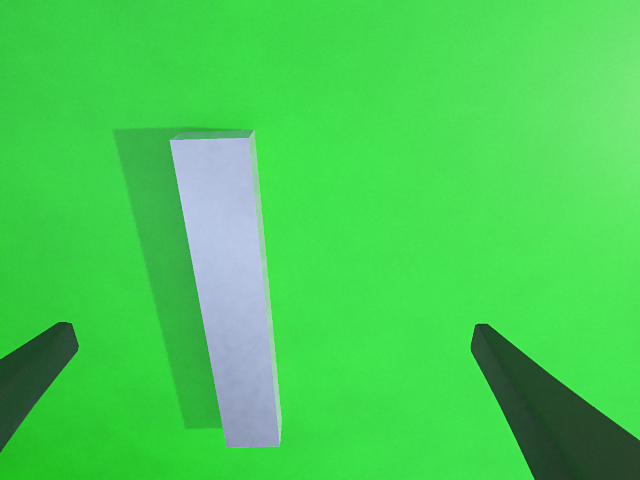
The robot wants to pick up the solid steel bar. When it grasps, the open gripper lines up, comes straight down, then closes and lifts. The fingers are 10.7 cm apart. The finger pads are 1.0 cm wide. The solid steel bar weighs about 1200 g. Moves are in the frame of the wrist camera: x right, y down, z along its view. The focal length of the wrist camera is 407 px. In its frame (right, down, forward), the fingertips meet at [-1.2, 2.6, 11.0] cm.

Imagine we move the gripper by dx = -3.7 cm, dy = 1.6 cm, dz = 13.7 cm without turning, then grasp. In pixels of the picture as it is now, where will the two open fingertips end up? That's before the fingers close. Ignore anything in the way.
[150, 308] and [327, 308]

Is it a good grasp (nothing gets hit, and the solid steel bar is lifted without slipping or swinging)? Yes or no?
Yes

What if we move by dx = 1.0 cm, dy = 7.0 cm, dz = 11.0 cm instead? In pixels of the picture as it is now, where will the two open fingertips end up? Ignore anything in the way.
[217, 416] and [415, 416]
